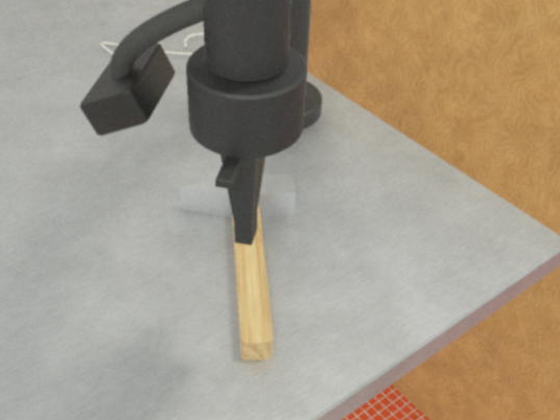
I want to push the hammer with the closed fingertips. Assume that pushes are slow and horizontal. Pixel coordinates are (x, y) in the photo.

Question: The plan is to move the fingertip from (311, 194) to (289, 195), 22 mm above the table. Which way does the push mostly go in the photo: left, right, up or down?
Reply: left

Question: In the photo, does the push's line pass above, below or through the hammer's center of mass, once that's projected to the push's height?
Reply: Through it

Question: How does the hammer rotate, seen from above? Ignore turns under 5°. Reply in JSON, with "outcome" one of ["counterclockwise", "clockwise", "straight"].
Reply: {"outcome": "straight"}
